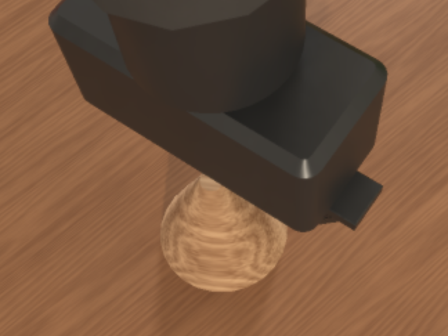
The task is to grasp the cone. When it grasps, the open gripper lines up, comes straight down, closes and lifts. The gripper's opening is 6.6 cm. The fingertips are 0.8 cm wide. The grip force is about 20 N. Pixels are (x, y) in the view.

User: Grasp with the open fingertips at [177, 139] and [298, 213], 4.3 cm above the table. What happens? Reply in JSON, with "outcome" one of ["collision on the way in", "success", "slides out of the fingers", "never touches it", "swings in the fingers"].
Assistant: {"outcome": "slides out of the fingers"}
